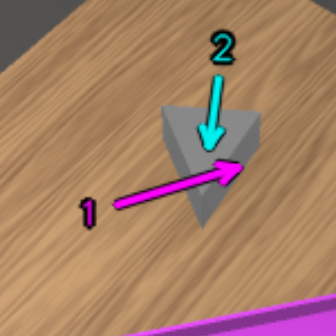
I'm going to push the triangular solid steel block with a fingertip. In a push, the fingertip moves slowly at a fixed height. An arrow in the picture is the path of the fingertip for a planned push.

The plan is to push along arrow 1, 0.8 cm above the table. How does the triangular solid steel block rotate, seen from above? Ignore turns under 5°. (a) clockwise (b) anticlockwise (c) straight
b
